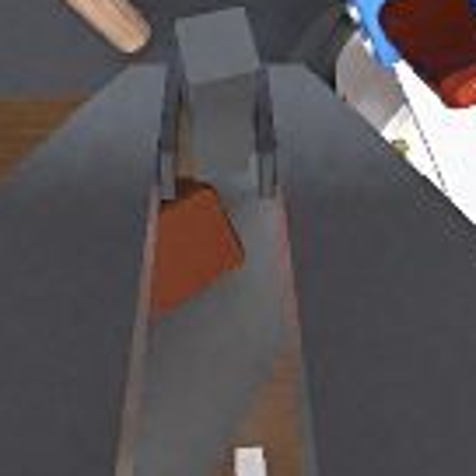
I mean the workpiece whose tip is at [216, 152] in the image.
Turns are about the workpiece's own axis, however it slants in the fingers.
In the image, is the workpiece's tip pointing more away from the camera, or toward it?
Away
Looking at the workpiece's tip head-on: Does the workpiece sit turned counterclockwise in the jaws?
No
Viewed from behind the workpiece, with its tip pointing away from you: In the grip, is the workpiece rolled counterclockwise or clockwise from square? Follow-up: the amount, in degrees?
Counterclockwise, 13.5 deg
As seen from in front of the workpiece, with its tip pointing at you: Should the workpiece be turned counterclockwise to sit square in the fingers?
Yes
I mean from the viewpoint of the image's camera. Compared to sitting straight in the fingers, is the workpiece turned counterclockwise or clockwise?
Counterclockwise
